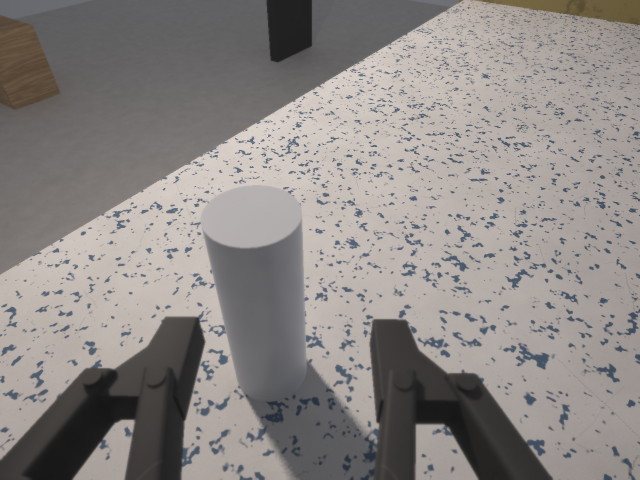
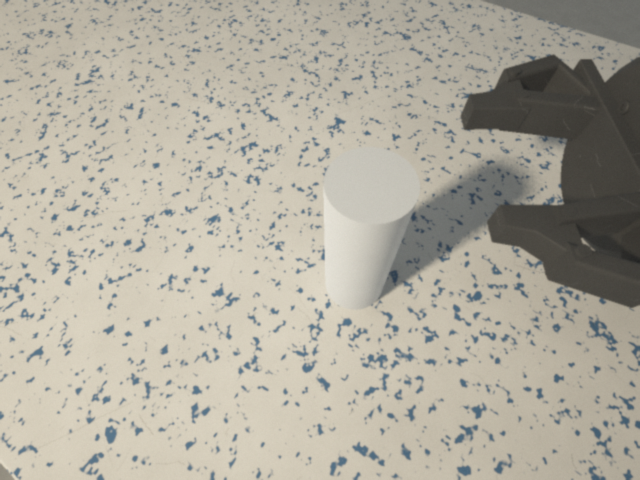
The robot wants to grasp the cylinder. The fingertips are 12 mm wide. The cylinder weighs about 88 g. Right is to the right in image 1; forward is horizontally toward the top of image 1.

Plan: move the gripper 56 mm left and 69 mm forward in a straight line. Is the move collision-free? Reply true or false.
false
